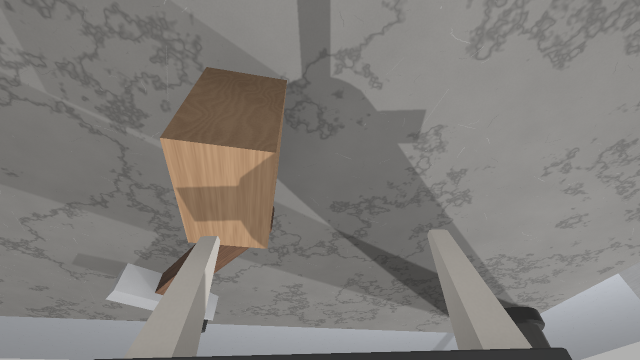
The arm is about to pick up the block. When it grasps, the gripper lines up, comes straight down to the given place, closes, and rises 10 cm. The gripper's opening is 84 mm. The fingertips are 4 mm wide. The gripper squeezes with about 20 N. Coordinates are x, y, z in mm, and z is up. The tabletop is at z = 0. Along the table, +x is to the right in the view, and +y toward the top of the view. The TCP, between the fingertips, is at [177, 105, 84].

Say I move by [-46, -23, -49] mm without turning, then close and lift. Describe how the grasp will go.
It's held firmly, and lifts cleanly.

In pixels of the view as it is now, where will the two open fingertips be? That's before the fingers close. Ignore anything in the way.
[171, 188] and [314, 184]

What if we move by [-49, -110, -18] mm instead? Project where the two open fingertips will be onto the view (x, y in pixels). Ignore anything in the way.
[196, 302] and [311, 299]

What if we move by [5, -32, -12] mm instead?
[251, 253] and [414, 249]
